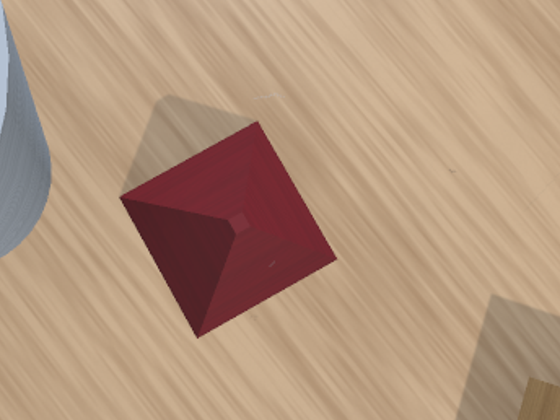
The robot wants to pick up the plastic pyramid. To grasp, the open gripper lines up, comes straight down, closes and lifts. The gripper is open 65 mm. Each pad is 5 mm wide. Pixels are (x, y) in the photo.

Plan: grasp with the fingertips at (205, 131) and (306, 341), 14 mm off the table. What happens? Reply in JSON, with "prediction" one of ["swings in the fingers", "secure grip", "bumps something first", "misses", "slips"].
{"prediction": "slips"}
